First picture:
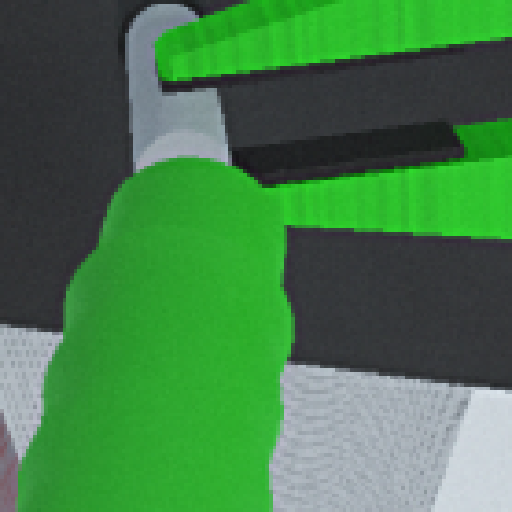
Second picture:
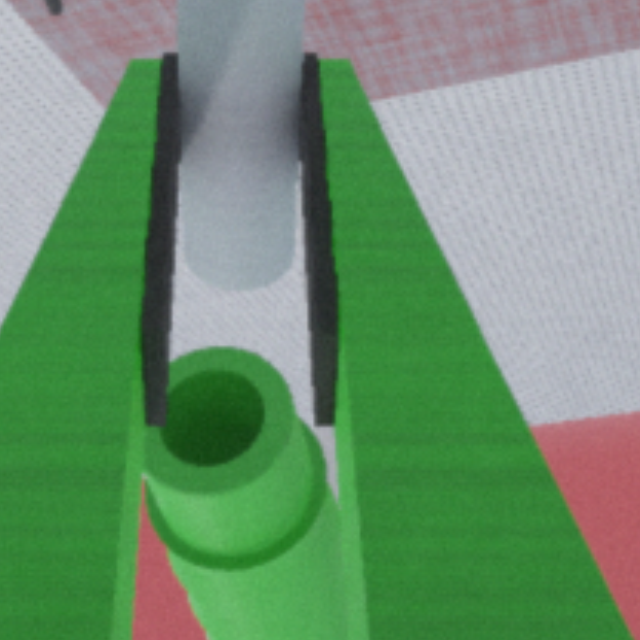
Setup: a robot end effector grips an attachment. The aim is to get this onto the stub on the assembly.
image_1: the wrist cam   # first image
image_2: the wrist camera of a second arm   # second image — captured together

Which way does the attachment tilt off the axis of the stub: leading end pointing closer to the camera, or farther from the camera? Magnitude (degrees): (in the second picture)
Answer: closer, 10°
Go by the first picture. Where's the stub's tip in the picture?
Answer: (183, 179)
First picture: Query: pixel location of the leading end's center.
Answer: (194, 238)
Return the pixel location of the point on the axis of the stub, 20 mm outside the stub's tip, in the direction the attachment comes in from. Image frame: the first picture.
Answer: (192, 248)
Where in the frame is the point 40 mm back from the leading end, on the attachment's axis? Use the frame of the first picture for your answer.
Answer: (144, 501)
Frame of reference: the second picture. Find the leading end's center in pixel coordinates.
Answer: (211, 416)
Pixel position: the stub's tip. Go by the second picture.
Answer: (239, 251)
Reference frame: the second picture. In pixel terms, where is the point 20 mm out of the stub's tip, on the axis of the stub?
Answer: (238, 386)
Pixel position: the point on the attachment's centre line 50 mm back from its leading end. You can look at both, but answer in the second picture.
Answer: (280, 602)
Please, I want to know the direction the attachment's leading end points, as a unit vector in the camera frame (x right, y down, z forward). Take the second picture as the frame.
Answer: [-0.17, -0.66, -0.73]
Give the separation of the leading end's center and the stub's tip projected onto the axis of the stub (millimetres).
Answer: 24.6 mm
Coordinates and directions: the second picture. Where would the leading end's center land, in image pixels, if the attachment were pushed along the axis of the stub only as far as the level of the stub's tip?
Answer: (209, 253)
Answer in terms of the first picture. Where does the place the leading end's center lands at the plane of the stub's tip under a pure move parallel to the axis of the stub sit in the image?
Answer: (183, 153)
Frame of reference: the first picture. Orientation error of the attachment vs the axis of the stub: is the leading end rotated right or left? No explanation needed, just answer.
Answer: right
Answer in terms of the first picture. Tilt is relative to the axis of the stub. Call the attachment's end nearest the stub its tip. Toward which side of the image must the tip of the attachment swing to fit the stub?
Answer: Left
